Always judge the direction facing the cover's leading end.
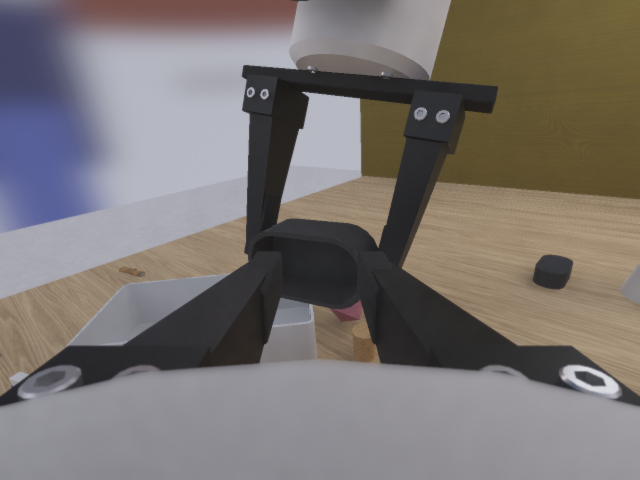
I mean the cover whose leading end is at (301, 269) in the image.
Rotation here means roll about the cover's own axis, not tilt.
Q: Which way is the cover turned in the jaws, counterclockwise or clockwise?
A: counterclockwise
